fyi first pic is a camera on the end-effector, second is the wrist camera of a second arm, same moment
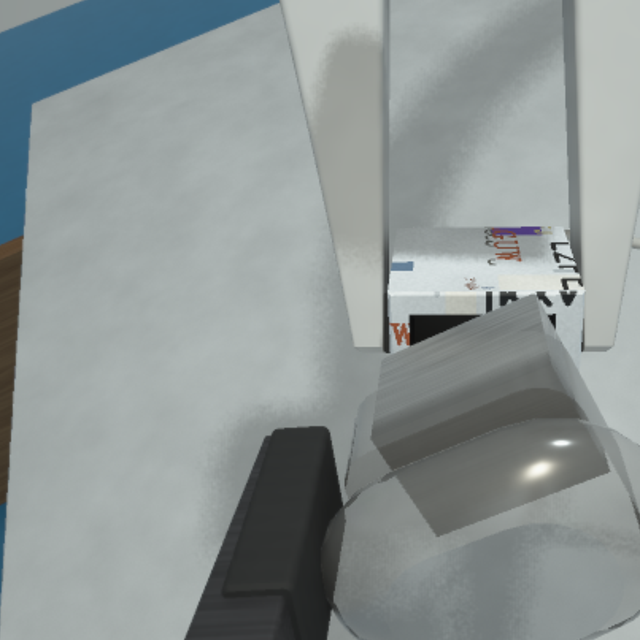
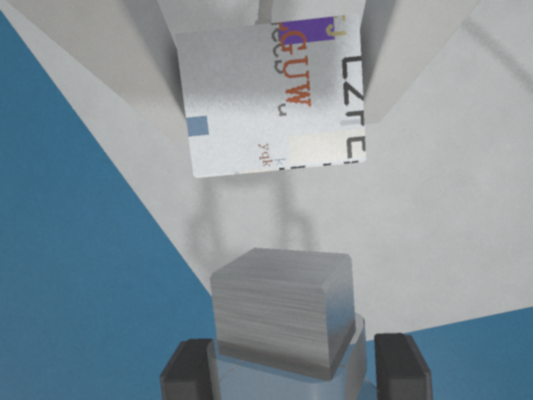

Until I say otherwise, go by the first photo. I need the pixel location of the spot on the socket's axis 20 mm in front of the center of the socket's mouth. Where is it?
[486, 419]

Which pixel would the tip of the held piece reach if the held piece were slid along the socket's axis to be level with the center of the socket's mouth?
[479, 302]

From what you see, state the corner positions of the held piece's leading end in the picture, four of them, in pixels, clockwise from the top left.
[387, 356], [532, 293], [580, 383], [440, 439]

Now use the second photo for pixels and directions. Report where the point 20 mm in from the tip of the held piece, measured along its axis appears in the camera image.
[288, 333]

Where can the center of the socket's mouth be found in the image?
[276, 165]

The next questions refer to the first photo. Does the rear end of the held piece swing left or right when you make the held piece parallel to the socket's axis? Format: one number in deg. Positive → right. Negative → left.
0

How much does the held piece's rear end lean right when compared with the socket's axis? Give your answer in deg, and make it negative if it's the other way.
0

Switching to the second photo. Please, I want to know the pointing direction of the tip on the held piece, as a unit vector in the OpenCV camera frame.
[-0.10, -0.98, -0.16]

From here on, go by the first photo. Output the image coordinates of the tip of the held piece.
[484, 369]

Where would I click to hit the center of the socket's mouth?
[481, 360]

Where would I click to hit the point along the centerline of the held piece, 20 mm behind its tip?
[490, 444]

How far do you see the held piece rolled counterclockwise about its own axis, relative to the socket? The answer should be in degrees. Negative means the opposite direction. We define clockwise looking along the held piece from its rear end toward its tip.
+27

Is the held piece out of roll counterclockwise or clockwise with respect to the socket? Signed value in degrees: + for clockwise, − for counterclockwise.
-27

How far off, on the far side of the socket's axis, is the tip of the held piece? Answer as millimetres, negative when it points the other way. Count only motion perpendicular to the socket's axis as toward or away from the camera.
-14.8

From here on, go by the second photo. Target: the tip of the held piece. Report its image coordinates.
[281, 263]

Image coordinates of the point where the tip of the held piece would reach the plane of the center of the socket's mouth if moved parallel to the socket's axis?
[273, 170]

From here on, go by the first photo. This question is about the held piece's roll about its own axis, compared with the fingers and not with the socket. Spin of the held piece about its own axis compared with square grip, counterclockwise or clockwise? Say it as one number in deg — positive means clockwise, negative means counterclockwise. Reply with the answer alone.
-22
